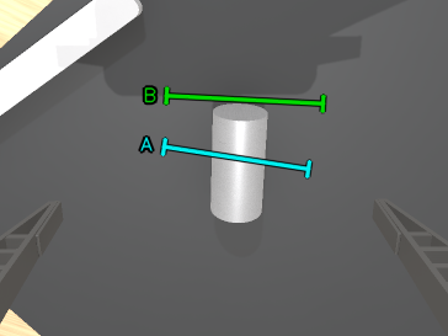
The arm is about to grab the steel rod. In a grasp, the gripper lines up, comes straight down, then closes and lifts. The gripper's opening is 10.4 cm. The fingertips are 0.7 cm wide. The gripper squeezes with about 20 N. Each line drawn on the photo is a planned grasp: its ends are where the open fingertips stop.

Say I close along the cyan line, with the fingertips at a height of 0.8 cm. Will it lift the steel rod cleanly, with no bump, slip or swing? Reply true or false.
true
